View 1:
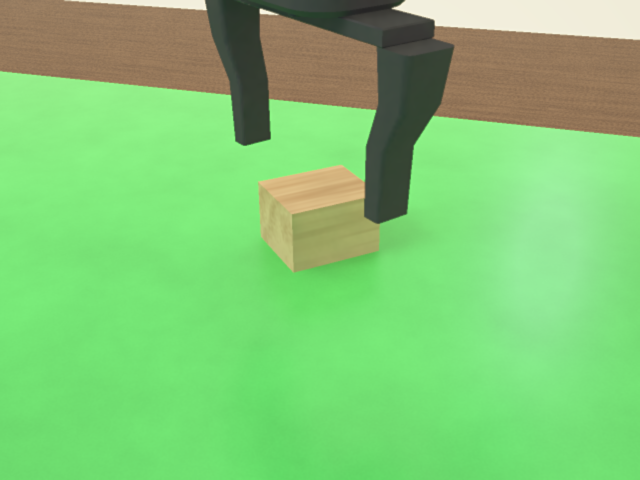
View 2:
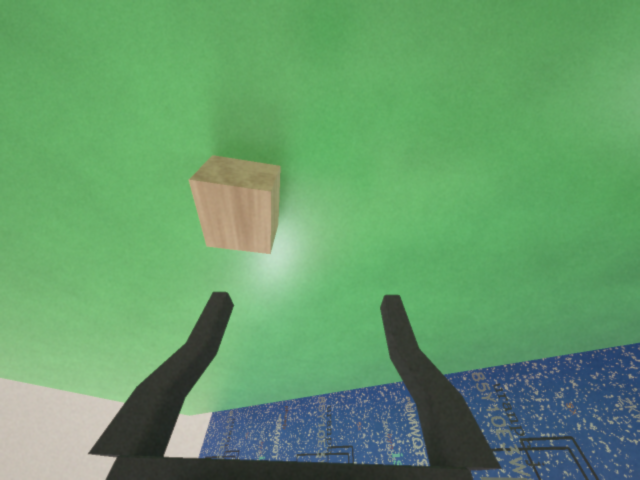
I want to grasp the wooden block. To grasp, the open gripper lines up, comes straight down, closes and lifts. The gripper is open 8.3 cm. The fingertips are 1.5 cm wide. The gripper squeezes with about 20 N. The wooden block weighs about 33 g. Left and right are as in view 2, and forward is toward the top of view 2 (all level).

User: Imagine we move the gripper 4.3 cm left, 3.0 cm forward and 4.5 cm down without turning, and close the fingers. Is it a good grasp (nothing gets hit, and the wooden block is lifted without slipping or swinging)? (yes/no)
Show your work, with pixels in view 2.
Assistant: Open fingertips: [172, 207] and [306, 208]
Their height above the table: 1.5 cm
Way in: clear.
The fingers overlap it by 1.5 cm from their tips.
Width at the pads: 4.1 cm
Once gripped, the pads press on it about 10° from head-on.
Weight: about 33 g
Center of mass: [242, 206], 0.1 cm horizontally from the middle of where it's gripped
The pads can hold that.
Answer: yes
